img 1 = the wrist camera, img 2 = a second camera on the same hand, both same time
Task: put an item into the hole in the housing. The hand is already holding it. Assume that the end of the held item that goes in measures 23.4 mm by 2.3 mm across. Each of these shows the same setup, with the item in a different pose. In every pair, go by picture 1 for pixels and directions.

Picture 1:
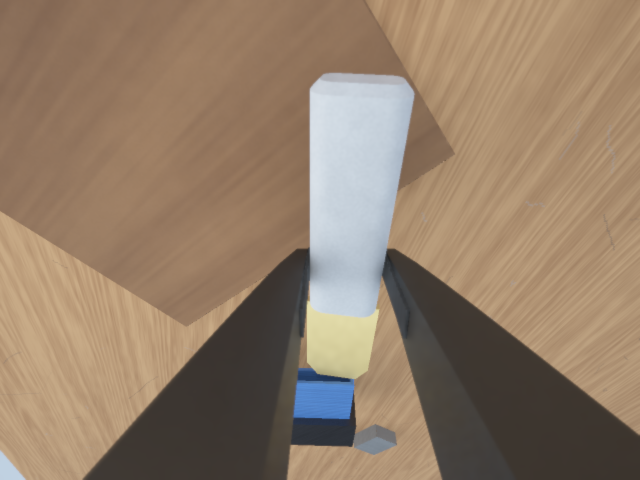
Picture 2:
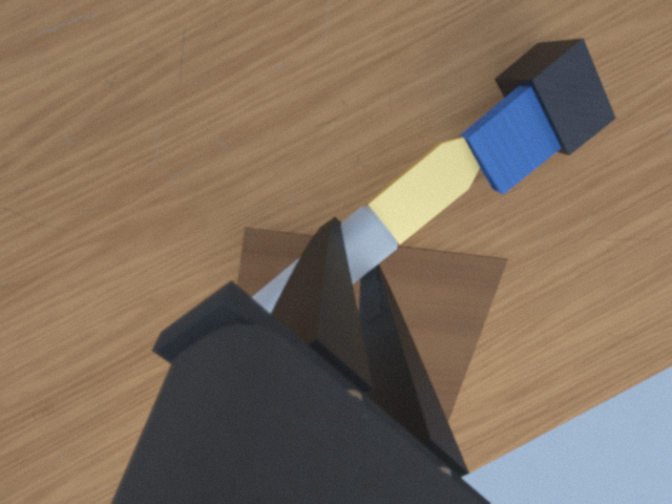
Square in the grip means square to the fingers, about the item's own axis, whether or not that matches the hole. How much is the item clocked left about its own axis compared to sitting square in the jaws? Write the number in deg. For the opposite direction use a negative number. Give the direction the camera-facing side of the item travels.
7
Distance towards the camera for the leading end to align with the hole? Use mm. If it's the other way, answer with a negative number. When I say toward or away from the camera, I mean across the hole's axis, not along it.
0.5
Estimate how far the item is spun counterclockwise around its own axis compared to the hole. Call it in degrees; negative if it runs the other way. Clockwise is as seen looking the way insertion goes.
-7
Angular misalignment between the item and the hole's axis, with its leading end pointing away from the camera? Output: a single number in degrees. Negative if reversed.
0
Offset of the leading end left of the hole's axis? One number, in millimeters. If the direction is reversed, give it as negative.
-7.1
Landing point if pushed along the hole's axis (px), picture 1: [336, 376]

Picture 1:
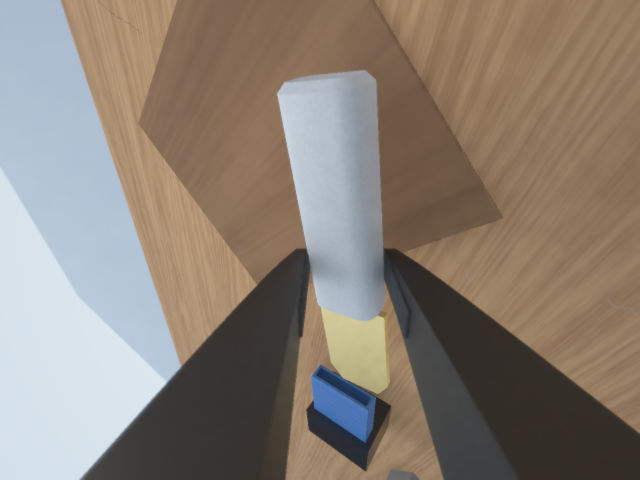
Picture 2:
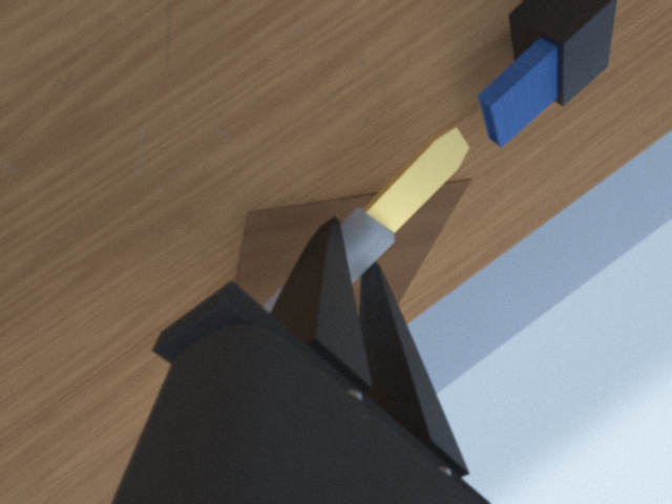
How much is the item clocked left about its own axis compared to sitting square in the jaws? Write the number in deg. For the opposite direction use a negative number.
31
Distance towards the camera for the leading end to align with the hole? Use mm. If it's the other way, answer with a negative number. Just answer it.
-6.4
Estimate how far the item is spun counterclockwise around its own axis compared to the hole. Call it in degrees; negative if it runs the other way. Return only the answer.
3
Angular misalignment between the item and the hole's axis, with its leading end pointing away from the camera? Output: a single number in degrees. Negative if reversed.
-3
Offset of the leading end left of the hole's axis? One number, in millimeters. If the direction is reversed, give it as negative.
-7.4
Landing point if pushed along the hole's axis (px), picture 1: [359, 402]

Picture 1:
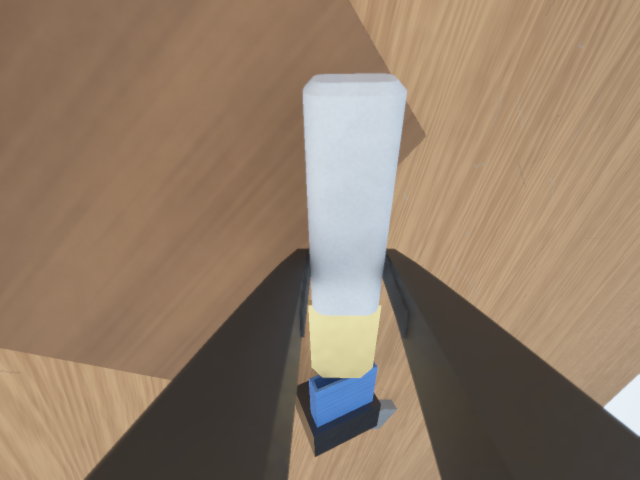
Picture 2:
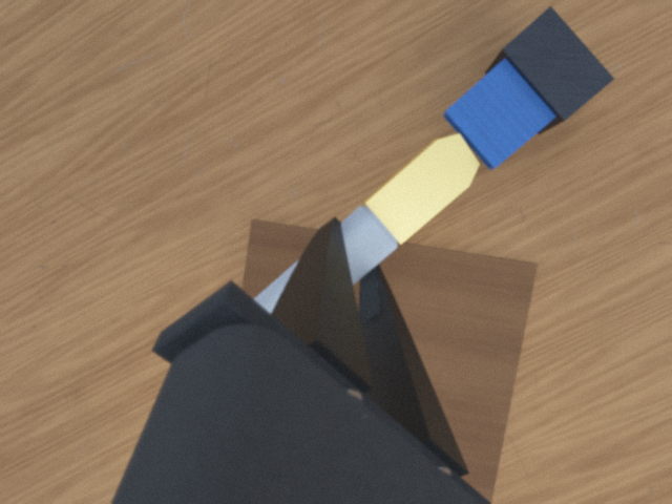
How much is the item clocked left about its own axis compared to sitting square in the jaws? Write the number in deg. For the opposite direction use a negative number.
0
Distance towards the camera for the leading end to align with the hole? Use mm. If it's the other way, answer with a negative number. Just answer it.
-3.1
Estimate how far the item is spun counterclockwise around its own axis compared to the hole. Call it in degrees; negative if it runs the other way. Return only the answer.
-25
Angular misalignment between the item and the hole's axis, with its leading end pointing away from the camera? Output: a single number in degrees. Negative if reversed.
0
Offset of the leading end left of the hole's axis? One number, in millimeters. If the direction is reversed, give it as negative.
0.8
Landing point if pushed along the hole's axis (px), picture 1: [341, 379]

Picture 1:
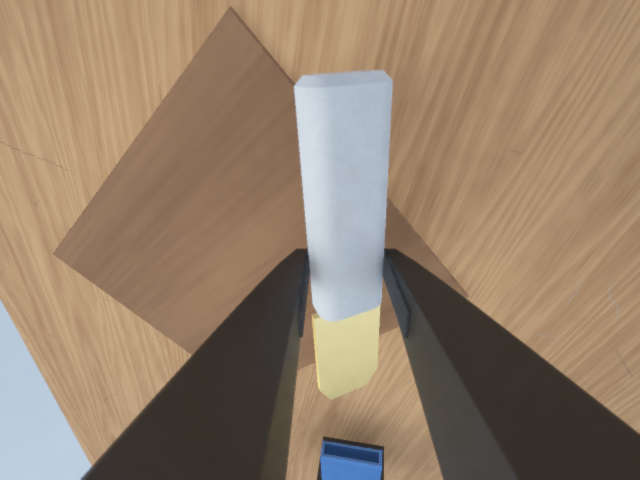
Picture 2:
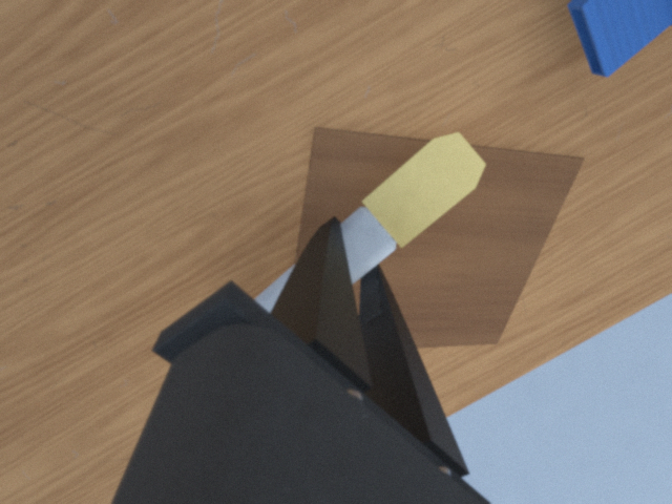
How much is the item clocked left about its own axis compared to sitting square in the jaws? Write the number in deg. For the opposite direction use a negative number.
-24
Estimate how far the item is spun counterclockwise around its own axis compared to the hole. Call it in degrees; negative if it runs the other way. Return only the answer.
32
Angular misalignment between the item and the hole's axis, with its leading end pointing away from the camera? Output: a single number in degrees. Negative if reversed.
-3
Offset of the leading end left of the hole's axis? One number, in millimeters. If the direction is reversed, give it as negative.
2.2
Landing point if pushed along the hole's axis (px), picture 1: [346, 452]

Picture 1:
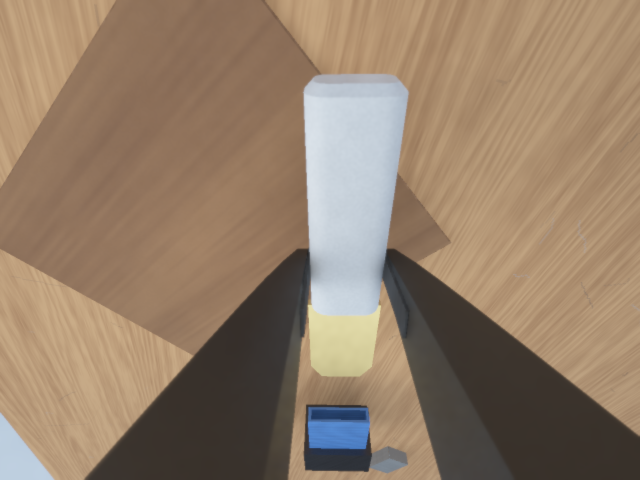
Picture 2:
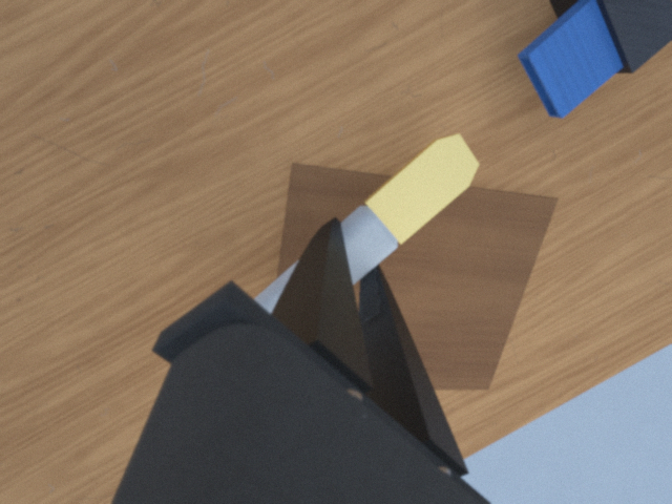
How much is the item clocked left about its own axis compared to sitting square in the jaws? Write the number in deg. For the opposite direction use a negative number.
0
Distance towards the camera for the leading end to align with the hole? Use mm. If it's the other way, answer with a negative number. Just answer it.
0.0
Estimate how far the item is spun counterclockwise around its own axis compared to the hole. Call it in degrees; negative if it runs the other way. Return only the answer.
0
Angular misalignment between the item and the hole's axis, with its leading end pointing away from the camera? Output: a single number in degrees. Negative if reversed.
0
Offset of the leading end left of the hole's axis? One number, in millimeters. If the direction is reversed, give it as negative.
0.0
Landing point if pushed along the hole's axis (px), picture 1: [338, 414]

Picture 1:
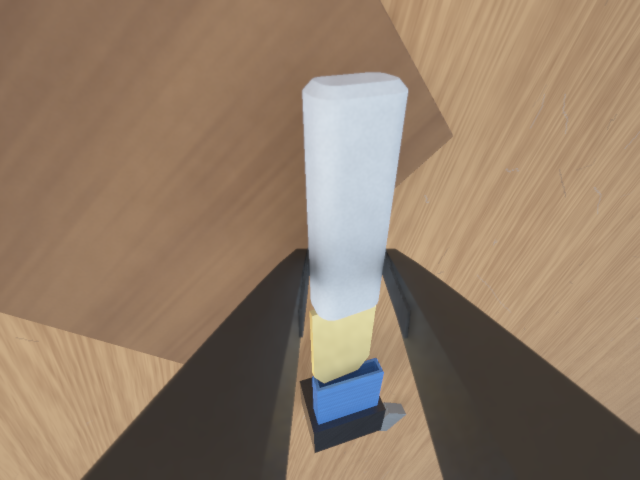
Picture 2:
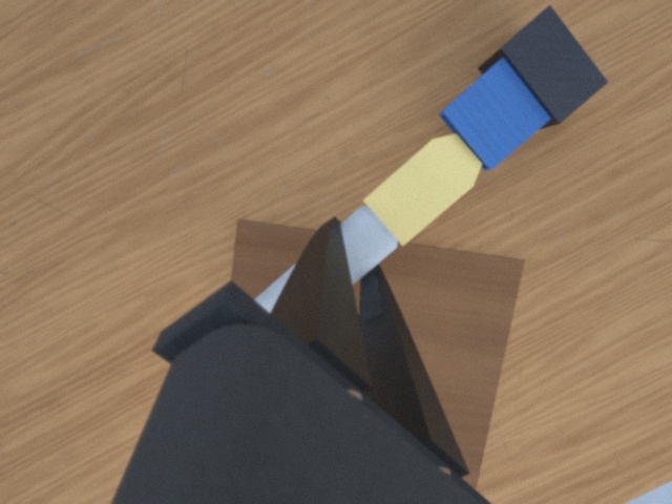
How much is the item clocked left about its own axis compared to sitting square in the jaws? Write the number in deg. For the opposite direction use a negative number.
-24
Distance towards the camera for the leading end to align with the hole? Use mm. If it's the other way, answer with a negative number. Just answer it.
-1.0
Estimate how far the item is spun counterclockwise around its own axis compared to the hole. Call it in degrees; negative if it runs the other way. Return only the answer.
6
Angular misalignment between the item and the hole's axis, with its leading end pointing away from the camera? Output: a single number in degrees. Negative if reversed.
-1
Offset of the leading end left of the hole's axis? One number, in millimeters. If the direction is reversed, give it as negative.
3.0
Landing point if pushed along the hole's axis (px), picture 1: [340, 375]
